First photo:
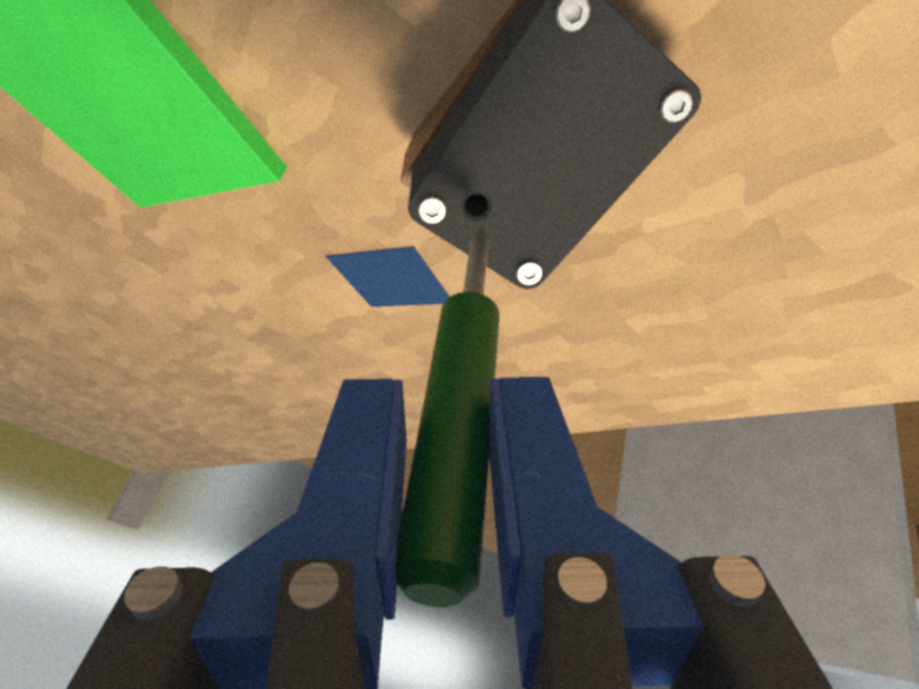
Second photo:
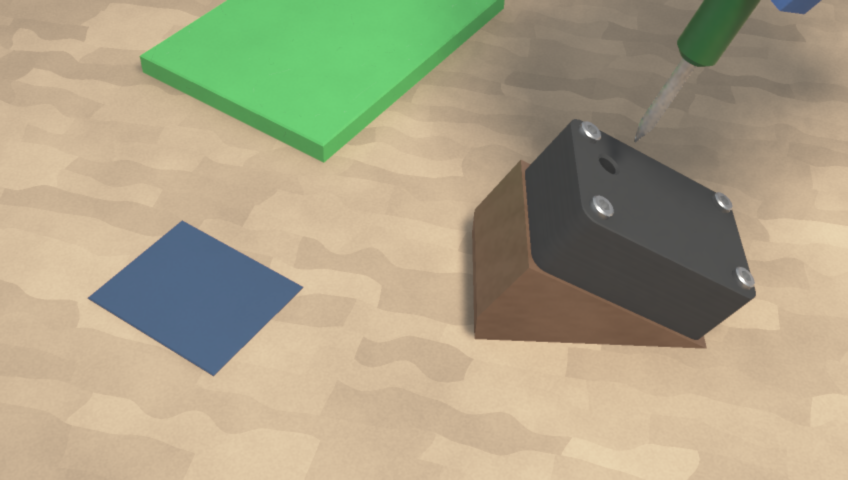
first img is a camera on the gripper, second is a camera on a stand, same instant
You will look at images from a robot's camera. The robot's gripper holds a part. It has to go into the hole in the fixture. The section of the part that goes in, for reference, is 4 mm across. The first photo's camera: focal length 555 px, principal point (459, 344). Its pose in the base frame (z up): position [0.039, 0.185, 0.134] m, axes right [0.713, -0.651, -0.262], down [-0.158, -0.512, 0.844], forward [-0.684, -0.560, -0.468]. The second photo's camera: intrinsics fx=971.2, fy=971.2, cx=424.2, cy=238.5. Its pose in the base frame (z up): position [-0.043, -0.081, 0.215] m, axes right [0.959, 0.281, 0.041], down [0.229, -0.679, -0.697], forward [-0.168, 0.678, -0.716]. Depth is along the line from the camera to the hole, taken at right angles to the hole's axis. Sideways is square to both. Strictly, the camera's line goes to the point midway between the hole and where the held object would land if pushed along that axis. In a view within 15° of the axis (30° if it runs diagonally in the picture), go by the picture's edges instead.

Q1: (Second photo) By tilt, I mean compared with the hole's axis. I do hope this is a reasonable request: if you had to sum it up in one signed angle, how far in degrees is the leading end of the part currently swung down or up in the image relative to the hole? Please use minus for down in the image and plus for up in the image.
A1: -10°

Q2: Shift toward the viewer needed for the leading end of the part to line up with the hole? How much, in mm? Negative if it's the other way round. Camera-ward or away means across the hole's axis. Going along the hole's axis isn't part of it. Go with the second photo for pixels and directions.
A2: -0.5

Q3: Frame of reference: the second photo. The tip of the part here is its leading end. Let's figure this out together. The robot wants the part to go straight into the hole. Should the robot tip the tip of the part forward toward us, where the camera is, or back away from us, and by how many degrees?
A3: Forward toward us, 5 degrees.

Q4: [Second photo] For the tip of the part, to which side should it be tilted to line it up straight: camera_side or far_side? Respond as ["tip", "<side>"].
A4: ["tip", "camera_side"]
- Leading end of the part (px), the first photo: (482, 225)
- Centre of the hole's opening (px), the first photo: (476, 206)
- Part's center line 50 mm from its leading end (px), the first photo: (459, 397)
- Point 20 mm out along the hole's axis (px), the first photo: (481, 244)
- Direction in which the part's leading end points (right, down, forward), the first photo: [0.10, -0.70, 0.71]
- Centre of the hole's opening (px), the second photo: (609, 164)
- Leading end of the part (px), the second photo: (635, 141)
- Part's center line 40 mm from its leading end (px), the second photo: (719, 18)
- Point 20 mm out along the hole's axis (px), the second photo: (658, 115)
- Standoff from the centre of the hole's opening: 10.3 mm
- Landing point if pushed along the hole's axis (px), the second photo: (609, 166)
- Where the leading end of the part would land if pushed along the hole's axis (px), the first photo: (479, 207)
